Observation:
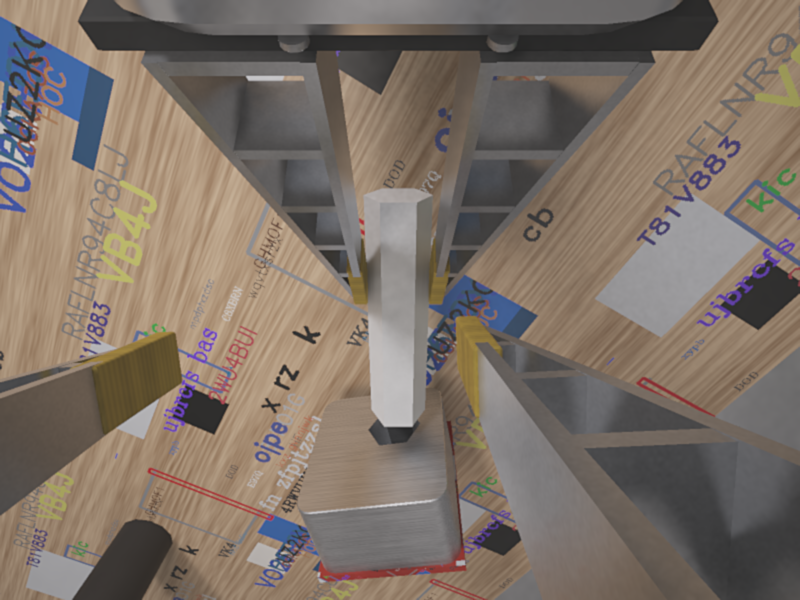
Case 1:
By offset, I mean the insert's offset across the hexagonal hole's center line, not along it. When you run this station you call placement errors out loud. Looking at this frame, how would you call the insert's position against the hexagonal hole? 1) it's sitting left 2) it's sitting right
2

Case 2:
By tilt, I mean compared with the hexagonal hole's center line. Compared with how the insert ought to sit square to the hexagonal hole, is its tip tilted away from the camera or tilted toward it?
Away from the camera

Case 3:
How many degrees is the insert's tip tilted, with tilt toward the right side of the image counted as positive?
-11°

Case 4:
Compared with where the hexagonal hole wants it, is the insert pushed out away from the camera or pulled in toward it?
Pulled in

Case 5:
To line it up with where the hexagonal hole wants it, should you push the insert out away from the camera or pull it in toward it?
Push out
